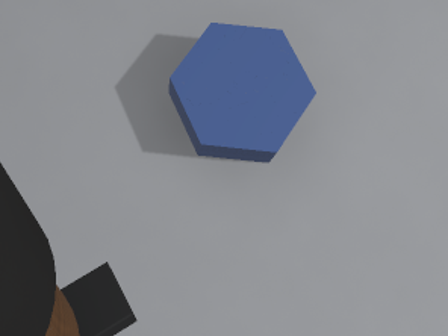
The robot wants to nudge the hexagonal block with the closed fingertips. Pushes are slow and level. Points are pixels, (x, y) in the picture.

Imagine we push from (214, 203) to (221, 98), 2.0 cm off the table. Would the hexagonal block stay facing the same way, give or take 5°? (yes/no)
no
